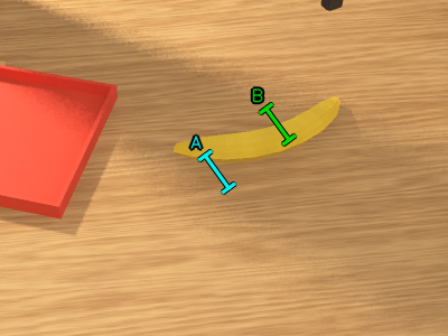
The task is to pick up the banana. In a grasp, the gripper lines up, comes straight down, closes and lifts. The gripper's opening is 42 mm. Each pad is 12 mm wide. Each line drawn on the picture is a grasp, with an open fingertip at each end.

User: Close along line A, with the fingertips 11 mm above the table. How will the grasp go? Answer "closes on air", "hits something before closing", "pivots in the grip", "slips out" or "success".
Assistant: hits something before closing
